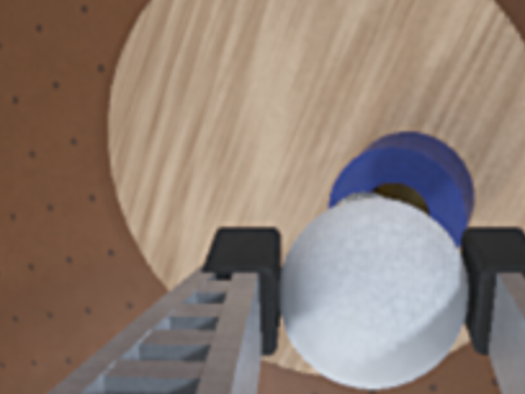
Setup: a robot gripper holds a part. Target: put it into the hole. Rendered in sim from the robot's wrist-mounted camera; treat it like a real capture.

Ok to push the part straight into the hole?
Not yet. Swing the part's rear end 18.3 deg left, pivoting on its leading end. Move the part 4.6 mm right. Then slide it straight in.

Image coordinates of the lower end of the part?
[363, 222]

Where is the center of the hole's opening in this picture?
[395, 216]

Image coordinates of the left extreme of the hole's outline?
[361, 212]

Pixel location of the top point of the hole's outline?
[396, 182]

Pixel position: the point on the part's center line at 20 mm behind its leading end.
[370, 271]

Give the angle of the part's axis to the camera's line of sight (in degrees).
21.1

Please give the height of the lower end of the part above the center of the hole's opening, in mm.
4.6

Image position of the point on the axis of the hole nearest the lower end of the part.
[389, 224]

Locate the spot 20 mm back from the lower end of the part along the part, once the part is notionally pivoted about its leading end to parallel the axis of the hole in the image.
[327, 267]
